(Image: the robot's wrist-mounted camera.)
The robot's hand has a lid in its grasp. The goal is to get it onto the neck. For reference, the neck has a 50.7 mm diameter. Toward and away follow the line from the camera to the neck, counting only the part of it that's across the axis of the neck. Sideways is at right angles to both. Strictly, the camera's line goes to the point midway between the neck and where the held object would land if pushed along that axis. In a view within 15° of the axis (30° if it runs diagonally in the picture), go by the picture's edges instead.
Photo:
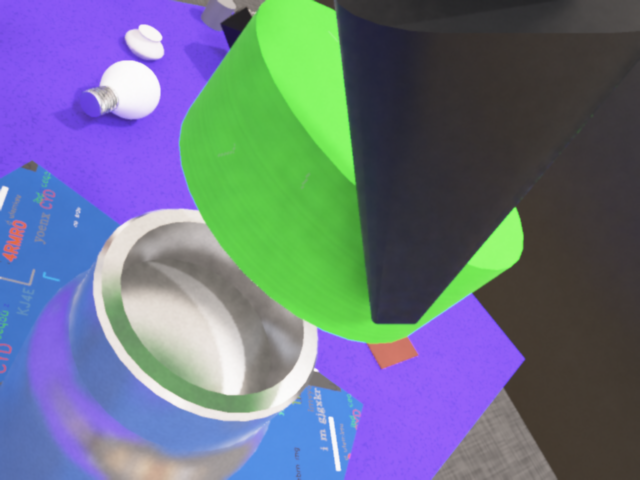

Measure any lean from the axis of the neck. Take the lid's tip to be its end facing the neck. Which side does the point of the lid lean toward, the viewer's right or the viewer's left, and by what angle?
The viewer's left, 3°
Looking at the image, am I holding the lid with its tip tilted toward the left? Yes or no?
Yes
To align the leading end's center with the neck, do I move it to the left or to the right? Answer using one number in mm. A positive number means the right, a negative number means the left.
-2.1
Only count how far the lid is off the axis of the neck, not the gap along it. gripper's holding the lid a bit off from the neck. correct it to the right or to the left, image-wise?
to the left
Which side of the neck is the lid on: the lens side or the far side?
the far side
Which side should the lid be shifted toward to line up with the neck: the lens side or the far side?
the lens side
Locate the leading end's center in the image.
(319, 205)
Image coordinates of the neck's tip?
(220, 300)
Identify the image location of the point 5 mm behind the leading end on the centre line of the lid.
(336, 187)
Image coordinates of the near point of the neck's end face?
(150, 377)
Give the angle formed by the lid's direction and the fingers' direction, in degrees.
38
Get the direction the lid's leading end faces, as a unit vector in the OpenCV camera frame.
[-0.62, 0.57, 0.54]
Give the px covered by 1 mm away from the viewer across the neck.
3.5
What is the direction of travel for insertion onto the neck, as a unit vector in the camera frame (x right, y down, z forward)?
[-0.57, 0.60, 0.56]
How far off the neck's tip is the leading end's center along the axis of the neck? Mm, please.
31.9 mm
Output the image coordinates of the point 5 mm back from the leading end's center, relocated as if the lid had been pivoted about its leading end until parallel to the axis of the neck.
(335, 187)
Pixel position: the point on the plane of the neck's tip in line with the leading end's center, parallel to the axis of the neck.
(233, 300)
